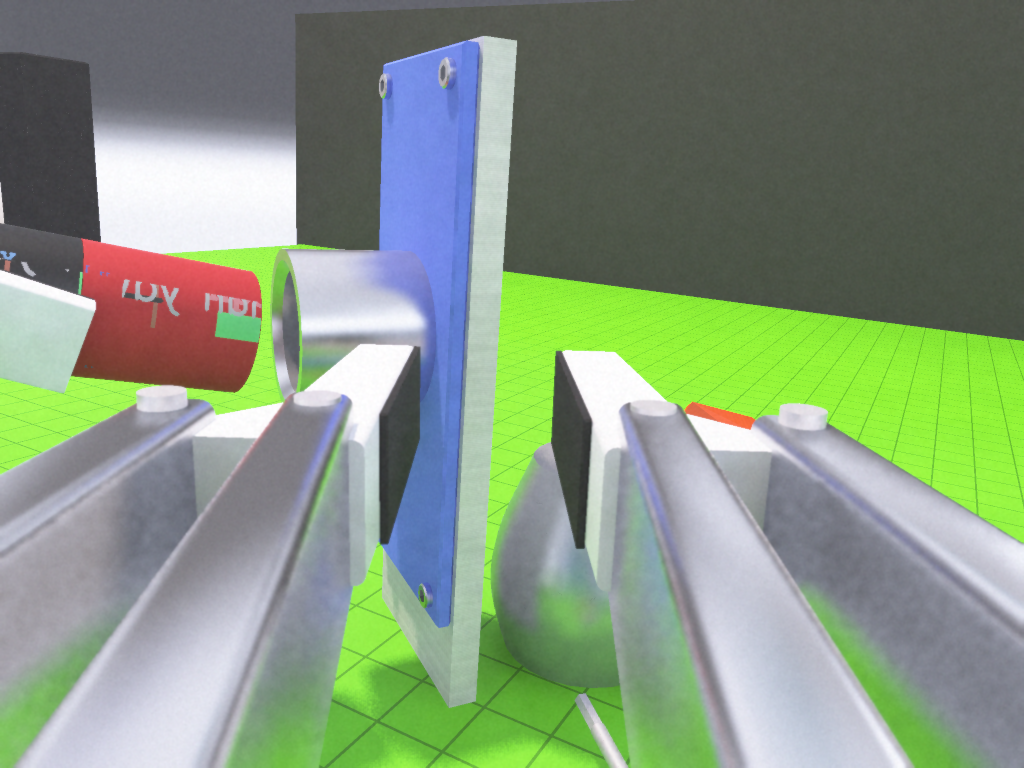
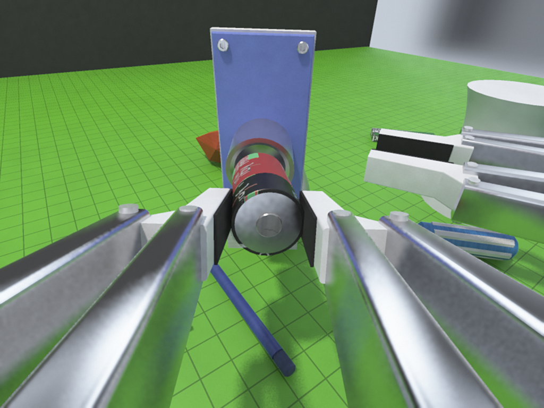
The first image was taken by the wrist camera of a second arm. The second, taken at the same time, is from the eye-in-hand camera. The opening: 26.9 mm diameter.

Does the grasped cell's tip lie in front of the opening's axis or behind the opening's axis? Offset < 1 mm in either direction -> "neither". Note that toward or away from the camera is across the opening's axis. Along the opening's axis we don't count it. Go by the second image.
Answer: neither
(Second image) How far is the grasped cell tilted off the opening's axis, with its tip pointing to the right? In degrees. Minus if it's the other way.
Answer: -5.7
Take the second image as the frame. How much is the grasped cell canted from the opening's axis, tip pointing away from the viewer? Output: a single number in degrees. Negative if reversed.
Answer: +12.3
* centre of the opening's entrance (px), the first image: (284, 332)
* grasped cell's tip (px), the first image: (242, 332)
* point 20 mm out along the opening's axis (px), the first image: (185, 335)
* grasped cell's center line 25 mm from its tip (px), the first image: (112, 313)
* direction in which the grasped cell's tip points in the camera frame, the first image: [0.81, 0.11, 0.58]
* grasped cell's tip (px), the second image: (258, 178)
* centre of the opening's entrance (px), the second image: (259, 170)
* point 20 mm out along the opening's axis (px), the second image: (257, 191)
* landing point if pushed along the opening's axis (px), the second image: (259, 169)
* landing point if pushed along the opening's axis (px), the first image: (284, 330)
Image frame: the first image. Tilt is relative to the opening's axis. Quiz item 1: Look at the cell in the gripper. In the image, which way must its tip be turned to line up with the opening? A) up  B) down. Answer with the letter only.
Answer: A
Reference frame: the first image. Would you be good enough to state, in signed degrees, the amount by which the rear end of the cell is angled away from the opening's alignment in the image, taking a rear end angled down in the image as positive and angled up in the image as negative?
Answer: -10.0°
